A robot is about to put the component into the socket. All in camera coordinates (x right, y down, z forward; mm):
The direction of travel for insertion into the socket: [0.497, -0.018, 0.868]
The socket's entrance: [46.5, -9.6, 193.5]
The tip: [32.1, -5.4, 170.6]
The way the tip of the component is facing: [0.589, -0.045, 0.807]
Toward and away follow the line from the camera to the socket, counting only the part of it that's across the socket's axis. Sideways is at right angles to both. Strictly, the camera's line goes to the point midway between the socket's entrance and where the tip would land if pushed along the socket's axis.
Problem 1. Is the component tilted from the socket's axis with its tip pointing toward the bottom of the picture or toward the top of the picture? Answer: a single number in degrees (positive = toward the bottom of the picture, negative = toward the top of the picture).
-2.0

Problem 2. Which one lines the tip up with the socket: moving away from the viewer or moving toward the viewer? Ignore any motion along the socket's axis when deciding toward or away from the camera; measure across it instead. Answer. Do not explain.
toward

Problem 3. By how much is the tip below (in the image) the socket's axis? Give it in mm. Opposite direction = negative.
3.8

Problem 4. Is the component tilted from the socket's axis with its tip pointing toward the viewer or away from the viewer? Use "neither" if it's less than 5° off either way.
toward
